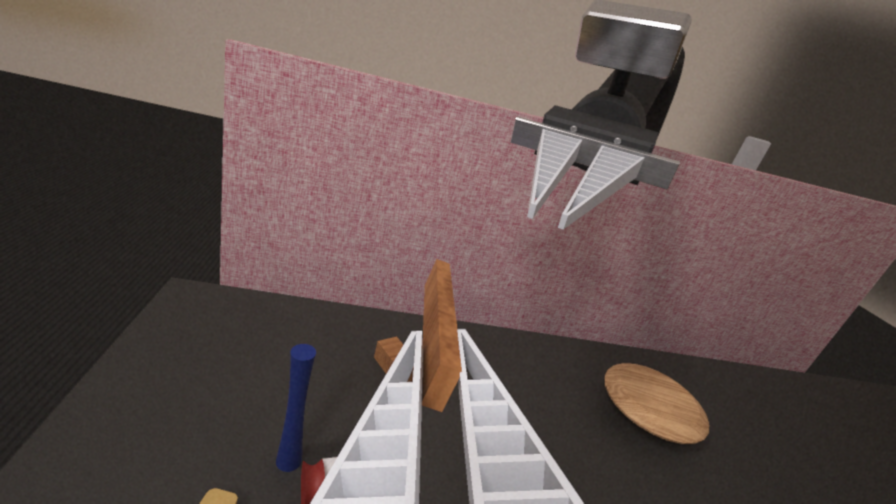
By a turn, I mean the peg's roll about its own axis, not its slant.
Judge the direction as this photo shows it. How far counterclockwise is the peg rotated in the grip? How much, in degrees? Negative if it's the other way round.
-24

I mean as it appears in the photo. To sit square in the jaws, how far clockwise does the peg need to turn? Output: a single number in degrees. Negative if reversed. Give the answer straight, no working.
-24

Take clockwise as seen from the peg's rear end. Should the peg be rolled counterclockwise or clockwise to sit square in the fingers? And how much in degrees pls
counterclockwise, 24°
